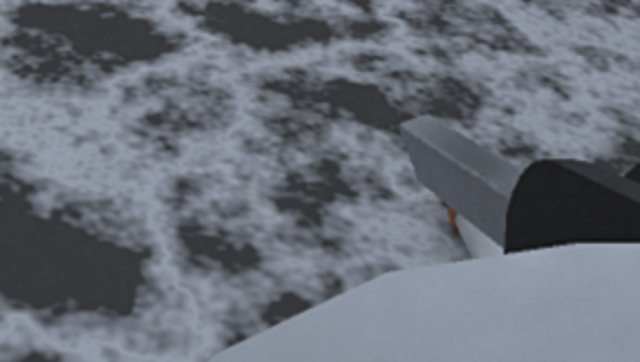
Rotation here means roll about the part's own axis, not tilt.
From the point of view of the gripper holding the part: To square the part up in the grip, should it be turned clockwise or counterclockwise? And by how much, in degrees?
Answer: 21° clockwise
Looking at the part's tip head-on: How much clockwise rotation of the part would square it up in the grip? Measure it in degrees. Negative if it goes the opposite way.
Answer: -21
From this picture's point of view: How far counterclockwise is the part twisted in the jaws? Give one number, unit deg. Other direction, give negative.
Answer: 21
